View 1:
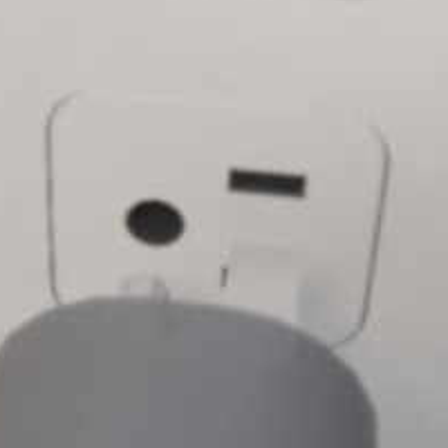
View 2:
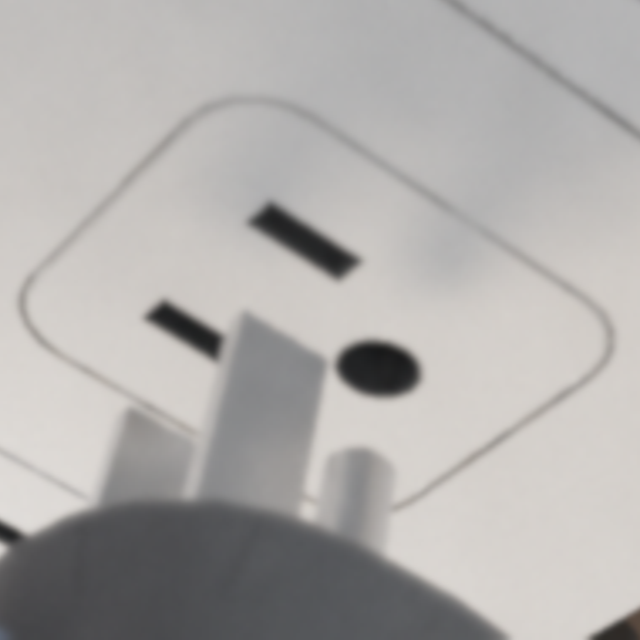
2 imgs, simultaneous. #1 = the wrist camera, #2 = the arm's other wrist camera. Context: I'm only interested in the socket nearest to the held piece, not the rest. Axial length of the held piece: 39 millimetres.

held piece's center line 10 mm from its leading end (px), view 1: (189, 386)
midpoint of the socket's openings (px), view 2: (310, 327)
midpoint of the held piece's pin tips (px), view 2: (287, 421)
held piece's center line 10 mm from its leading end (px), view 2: (255, 576)
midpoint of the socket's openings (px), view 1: (212, 228)
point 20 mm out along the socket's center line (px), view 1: (181, 401)
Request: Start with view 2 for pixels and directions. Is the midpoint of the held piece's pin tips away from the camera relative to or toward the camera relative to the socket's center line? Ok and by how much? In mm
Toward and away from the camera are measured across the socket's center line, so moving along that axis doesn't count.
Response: toward, 0.8 mm
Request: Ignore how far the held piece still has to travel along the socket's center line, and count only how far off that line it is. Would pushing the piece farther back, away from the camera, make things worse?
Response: No
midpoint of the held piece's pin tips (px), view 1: (207, 295)
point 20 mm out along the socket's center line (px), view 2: (248, 617)
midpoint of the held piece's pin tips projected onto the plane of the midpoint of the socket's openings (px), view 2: (310, 319)
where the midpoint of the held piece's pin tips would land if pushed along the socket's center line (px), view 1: (217, 234)
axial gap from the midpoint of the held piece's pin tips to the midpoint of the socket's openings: 8.0 mm
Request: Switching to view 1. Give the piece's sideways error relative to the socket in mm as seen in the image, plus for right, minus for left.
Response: +0.6 mm
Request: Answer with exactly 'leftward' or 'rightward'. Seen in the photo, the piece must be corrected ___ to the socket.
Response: leftward
